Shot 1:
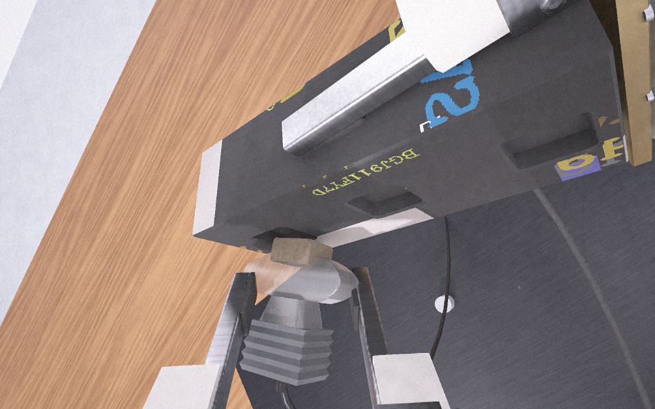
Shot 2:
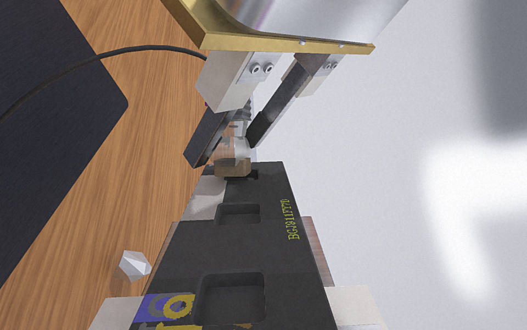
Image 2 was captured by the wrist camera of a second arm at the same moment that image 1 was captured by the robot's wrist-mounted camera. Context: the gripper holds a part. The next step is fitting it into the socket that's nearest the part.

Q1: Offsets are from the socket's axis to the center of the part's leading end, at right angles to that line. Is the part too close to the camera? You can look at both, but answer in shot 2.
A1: Yes.
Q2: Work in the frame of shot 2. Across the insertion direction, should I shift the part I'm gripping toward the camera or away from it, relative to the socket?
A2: I should shift it away from the camera.
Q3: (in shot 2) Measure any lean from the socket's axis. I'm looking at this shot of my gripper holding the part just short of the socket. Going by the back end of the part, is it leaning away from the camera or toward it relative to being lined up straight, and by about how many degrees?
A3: Away from the camera, 13°
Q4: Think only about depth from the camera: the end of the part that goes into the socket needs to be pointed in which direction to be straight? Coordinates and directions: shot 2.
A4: Away from the camera
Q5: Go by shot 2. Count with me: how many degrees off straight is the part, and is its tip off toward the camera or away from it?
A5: 13 degrees, toward the camera.
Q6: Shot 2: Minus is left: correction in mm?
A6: 6 mm
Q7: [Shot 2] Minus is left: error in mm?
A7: -6 mm
